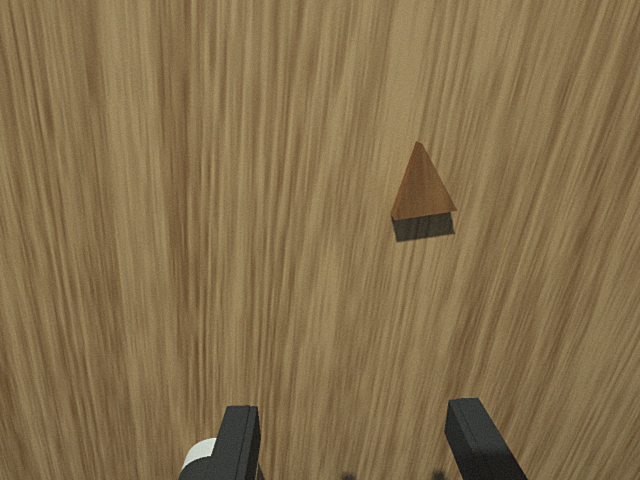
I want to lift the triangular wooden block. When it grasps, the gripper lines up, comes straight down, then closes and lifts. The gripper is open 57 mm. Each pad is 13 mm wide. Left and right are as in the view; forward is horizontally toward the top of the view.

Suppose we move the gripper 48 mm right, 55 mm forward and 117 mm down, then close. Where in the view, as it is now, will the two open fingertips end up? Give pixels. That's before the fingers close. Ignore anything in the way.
[368, 170] and [470, 167]

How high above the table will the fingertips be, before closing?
4 mm

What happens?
It's held firmly, and lifts cleanly.
